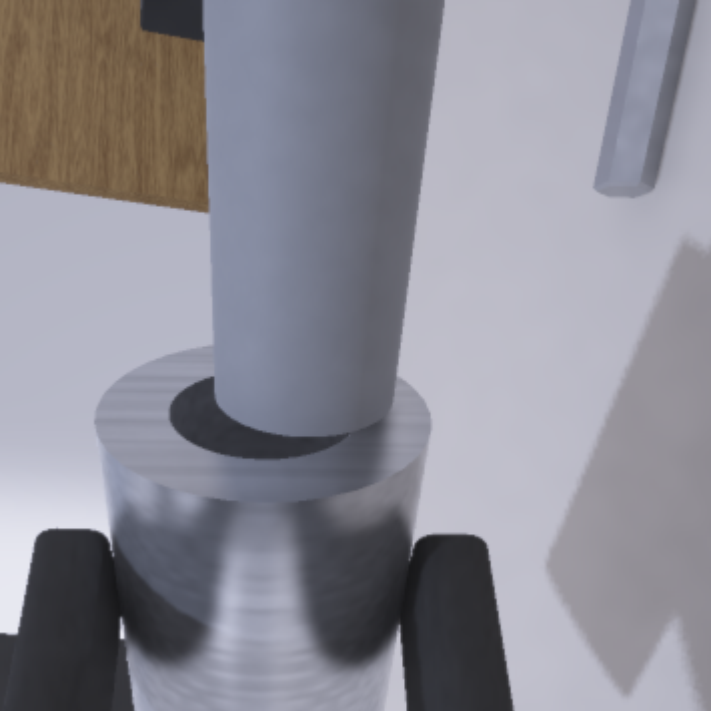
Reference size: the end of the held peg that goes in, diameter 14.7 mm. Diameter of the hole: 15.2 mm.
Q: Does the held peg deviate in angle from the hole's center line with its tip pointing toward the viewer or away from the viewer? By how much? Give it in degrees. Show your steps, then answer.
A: If it were straight, the held peg would be seen about 65° from end-on
It's seen about 65° from end-on
Its rear end leans 65 - 65 = 0°
=> 0 degrees

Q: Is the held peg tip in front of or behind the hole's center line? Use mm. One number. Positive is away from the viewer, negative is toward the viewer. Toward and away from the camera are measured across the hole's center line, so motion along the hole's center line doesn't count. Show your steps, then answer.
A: Tip at [303, 393], hole at [263, 411]
Gap along the axis ≈ 0.2 mm
Pushed straight in, it lands at [303, 394]
Its miss has a component of 17.5 px away from the viewer
Scale that way ≈ 5.7 px/mm
Offset = 17.5 / 5.7 = 3.1 mm
=> 3.1
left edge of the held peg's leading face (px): [215, 390]
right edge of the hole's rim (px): [357, 413]
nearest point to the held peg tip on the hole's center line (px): [263, 409]
